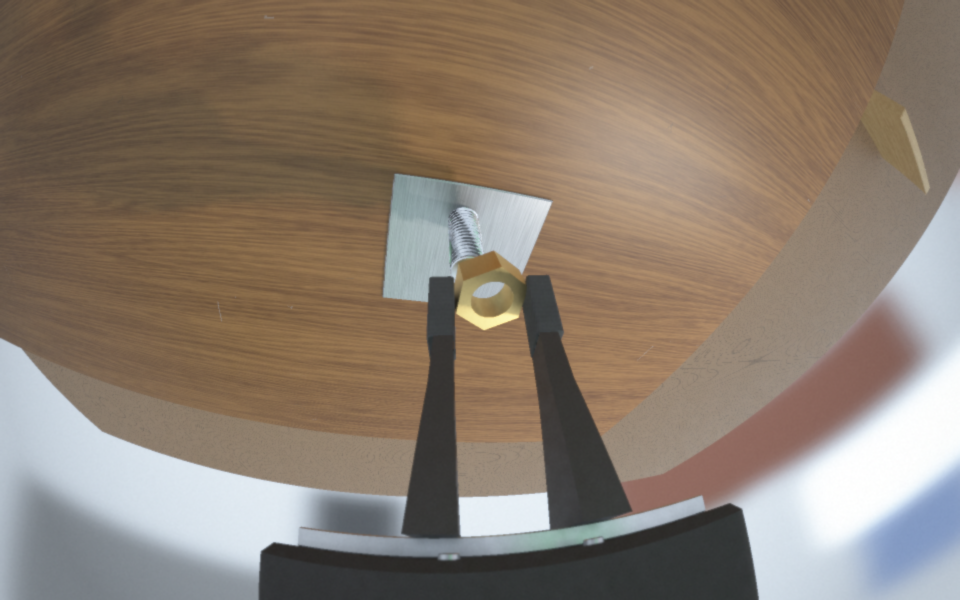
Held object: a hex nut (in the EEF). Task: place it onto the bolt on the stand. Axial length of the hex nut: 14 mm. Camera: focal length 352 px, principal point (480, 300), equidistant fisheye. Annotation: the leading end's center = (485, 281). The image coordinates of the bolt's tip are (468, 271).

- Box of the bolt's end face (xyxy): [451, 258, 485, 283]

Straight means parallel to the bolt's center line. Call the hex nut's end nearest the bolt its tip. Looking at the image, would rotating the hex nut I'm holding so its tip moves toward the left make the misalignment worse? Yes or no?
Yes
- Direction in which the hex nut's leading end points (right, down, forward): [-0.18, -0.57, 0.80]

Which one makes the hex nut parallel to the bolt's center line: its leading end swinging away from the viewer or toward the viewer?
Toward

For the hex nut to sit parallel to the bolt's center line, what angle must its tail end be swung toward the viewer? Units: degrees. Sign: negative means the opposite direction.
-10
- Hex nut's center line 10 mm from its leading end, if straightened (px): (488, 298)
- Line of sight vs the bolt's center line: 41 degrees

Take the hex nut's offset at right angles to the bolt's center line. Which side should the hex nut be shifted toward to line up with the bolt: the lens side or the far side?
the lens side

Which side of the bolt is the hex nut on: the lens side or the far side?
the far side
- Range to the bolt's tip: 15.0 cm
